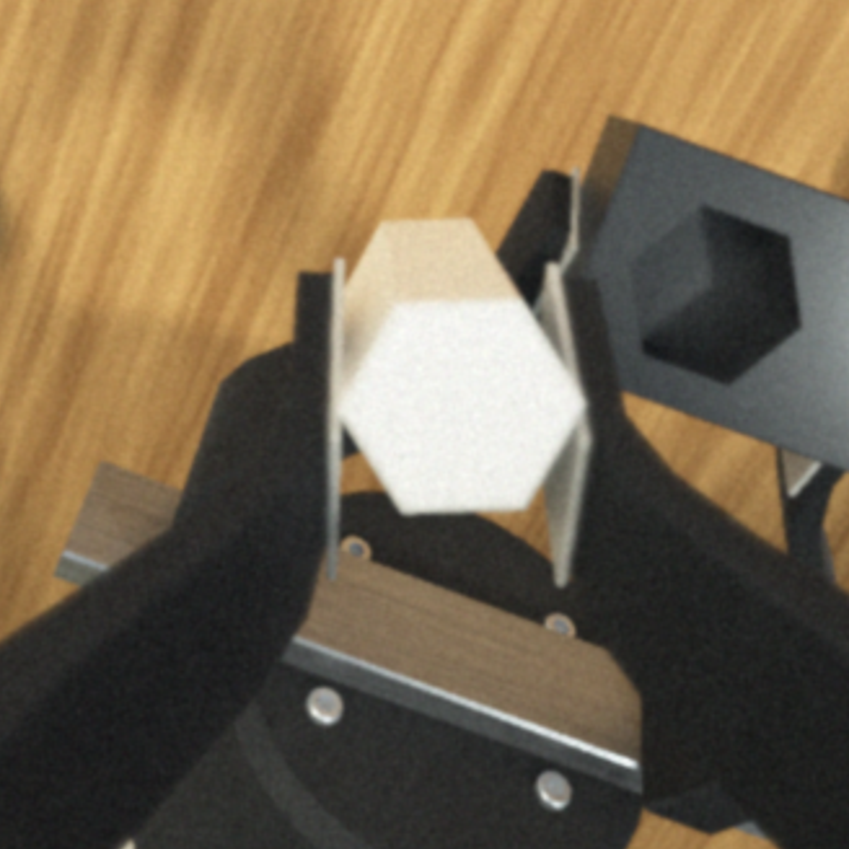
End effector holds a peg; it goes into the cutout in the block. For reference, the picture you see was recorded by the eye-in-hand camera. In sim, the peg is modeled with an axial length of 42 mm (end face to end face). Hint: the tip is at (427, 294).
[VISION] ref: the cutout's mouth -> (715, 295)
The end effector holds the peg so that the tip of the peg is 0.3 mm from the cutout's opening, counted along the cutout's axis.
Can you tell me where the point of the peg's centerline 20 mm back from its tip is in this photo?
(441, 339)
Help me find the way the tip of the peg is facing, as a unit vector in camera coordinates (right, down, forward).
[0.01, -0.12, 0.99]
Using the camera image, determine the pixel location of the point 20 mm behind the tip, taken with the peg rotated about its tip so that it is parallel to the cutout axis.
(445, 337)
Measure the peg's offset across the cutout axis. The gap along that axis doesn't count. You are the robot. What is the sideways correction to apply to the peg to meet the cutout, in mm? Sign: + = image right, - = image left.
+29 mm
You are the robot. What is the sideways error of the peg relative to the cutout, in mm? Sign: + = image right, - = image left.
-29 mm
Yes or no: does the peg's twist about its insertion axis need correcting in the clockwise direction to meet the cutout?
Yes
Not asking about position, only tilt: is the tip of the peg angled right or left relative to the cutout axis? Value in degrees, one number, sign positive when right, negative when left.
1
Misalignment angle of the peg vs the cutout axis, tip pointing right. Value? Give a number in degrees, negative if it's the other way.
1
